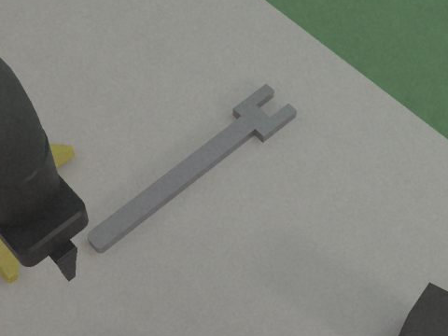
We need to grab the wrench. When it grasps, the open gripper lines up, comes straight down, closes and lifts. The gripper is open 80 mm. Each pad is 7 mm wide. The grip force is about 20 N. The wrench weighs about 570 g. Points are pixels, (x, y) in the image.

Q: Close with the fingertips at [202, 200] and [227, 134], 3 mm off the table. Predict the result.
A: A finger hits the wrench on the way in.
